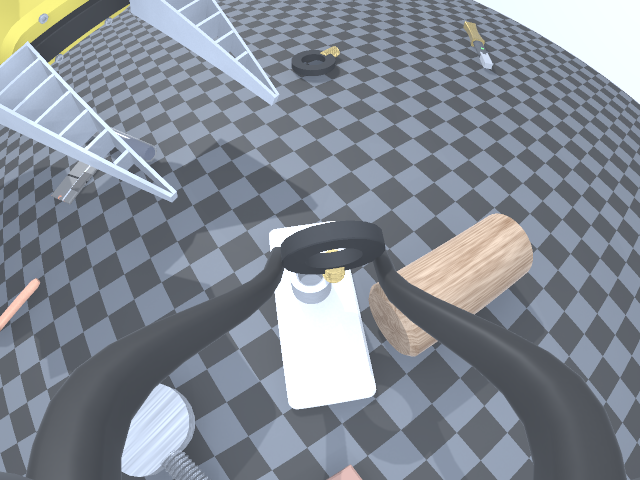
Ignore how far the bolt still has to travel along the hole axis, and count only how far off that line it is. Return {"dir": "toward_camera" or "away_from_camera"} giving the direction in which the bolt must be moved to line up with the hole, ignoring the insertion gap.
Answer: {"dir": "away_from_camera"}
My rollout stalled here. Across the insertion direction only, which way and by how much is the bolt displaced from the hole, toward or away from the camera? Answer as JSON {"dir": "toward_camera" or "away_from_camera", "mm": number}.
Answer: {"dir": "toward_camera", "mm": 0.8}
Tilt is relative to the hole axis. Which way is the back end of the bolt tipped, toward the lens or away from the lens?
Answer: Toward the lens
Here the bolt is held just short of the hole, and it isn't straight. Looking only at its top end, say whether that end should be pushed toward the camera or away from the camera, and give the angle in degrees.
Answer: Away from the camera, 11°
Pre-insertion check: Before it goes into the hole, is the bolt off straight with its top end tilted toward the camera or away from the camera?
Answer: Its top end is tilted 11° toward the camera.
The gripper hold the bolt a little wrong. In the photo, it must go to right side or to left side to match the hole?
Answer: Left side
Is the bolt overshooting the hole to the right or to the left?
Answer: right
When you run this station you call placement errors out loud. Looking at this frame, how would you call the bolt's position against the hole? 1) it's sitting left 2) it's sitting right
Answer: 2
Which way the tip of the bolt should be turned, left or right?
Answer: It should be turned to the left.
